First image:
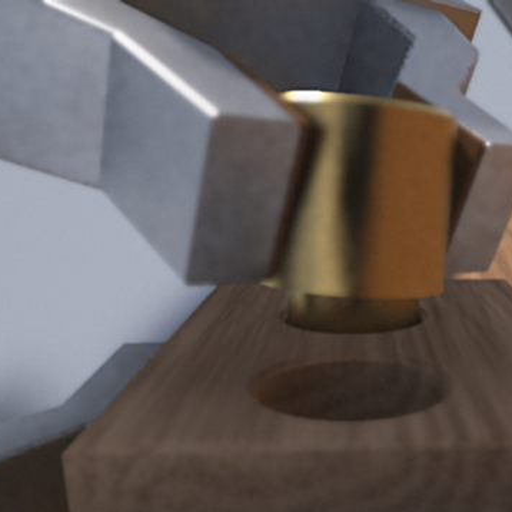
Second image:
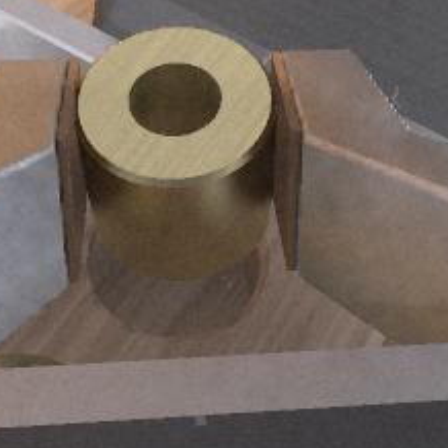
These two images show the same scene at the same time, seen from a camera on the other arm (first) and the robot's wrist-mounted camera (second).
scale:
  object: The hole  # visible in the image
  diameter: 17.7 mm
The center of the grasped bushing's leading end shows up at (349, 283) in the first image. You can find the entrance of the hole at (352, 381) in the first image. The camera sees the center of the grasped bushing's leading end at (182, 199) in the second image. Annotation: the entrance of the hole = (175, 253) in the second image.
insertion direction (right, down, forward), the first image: [-0.01, 0.96, 0.29]
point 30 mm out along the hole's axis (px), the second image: (197, 49)
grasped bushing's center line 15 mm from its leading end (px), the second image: (175, 99)
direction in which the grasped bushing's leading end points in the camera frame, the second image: [-0.01, 0.66, 0.75]
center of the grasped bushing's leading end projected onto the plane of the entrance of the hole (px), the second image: (176, 253)
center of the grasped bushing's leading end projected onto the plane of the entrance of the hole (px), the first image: (350, 381)

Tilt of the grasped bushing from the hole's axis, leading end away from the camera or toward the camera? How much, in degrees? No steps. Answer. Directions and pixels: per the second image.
away, 2°

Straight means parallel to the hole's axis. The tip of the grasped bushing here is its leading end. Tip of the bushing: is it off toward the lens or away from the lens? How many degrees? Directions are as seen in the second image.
Away from the lens, 2°

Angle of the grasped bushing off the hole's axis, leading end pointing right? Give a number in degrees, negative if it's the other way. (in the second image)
6

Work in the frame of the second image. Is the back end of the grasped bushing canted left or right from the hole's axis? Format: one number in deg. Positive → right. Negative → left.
-6

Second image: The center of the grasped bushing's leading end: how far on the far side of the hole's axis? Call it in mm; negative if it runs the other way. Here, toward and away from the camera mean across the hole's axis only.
-0.1

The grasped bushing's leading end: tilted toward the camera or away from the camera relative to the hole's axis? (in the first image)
toward

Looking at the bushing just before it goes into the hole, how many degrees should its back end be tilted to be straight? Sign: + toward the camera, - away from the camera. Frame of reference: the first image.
+5°
